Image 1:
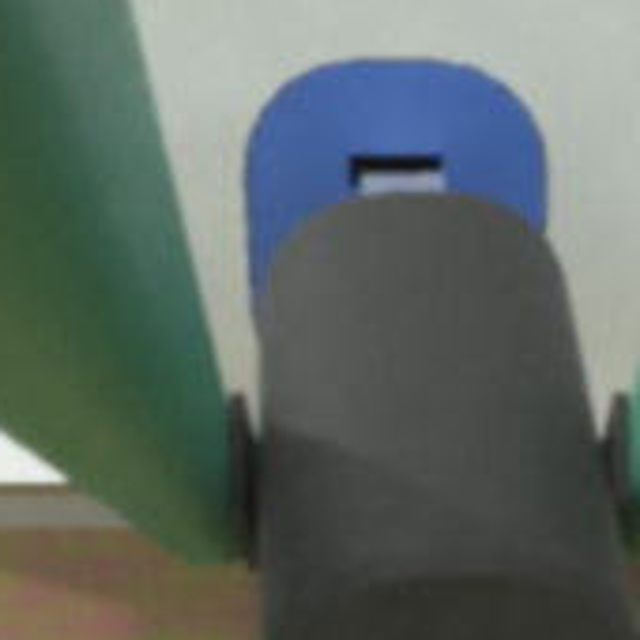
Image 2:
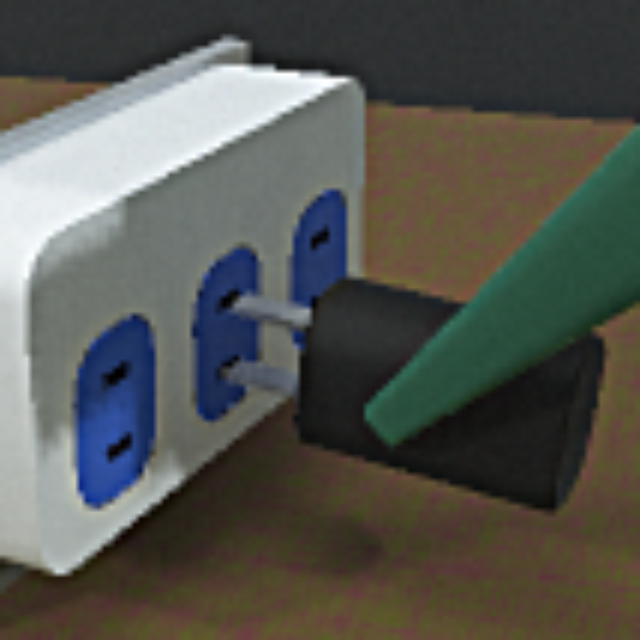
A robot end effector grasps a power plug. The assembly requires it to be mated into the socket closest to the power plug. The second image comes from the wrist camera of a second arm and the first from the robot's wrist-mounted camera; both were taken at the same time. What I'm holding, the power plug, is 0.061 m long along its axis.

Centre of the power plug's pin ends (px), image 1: (402, 255)
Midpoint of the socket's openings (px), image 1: (396, 247)
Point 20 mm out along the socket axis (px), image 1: (393, 361)
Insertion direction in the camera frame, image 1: [0.00, -0.65, 0.76]
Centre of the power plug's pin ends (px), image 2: (233, 336)
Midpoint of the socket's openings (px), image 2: (228, 334)
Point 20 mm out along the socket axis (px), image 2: (333, 356)
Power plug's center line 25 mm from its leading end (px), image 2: (369, 371)
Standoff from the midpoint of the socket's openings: 0.9 mm
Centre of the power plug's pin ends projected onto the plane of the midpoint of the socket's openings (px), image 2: (229, 335)
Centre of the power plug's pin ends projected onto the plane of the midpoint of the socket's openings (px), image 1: (402, 250)

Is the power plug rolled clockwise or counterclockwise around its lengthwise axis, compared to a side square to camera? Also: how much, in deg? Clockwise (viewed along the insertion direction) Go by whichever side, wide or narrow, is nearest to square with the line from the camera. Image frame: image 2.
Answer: Hard to tell from this view: somewhere between 18 degrees counterclockwise and 53 degrees counterclockwise. A closer look or another angle would help.

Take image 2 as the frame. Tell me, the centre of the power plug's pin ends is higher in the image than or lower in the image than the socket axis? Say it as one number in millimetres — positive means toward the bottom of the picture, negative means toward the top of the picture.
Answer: 0.1

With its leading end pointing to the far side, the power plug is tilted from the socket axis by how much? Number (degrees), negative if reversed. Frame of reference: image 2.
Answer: -5

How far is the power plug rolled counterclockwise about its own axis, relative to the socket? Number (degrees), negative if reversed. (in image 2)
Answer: 0

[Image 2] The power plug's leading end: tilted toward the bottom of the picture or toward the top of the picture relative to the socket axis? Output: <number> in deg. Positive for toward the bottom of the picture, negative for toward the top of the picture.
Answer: -3

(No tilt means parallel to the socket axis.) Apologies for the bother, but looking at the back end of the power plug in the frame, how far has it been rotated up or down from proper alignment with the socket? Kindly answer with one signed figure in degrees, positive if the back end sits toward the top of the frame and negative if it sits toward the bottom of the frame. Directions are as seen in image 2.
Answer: -3°

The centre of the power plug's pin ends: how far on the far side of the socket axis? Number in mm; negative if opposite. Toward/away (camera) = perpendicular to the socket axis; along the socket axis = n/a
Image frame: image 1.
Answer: 0.3
